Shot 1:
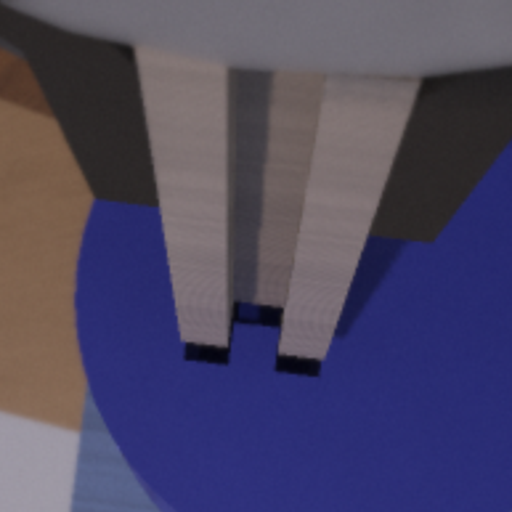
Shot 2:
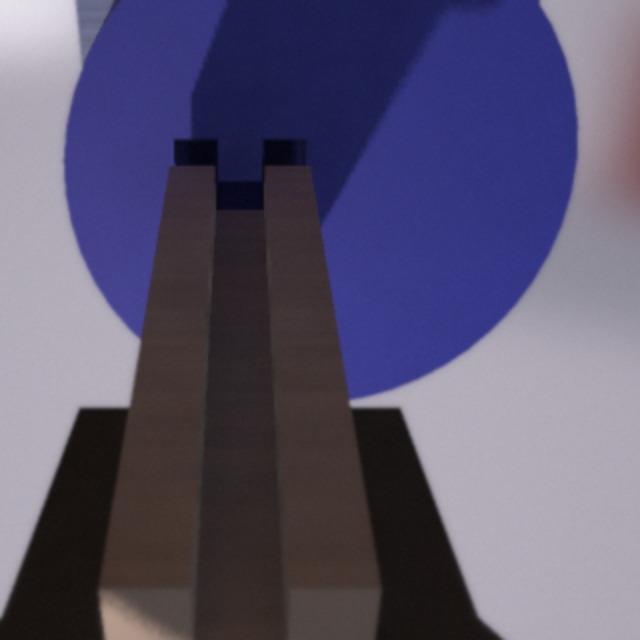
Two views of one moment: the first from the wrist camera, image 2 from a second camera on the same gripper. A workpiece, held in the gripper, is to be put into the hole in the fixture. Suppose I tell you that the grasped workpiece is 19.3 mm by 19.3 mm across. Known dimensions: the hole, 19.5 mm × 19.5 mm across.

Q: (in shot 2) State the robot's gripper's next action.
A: It's lined up and straight, so slide it straight in.
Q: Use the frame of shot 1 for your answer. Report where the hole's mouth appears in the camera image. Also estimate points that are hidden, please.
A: (260, 300)
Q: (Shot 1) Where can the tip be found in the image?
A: (262, 278)
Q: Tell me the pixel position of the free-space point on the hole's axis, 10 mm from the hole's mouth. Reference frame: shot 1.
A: (262, 279)
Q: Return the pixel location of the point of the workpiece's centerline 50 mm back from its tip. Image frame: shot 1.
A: (277, 119)
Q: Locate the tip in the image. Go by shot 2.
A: (240, 232)
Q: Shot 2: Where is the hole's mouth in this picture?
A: (240, 204)
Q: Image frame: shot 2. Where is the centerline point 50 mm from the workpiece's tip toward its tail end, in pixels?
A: (240, 436)
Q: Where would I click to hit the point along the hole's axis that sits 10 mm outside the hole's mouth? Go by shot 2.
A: (240, 231)
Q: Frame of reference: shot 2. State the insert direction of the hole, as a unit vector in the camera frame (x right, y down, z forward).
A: [0.00, -0.63, 0.78]
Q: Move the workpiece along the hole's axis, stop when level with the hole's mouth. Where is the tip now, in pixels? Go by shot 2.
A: (240, 203)
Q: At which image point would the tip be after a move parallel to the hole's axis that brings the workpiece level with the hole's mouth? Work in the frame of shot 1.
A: (260, 300)
